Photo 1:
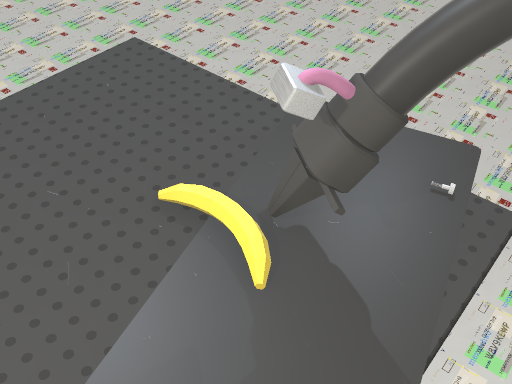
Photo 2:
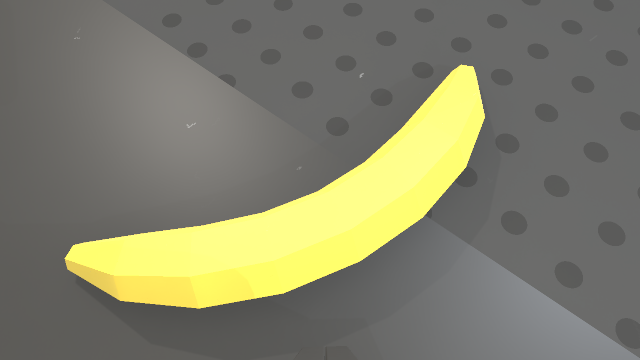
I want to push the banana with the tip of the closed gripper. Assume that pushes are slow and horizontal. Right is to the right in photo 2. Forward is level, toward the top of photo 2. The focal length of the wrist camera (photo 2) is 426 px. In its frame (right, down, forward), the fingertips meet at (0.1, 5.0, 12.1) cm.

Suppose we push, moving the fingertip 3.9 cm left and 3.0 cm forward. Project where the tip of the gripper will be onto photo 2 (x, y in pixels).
(200, 254)

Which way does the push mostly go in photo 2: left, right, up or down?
left

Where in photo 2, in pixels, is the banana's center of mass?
(325, 205)

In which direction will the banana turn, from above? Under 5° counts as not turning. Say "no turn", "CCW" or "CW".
CW
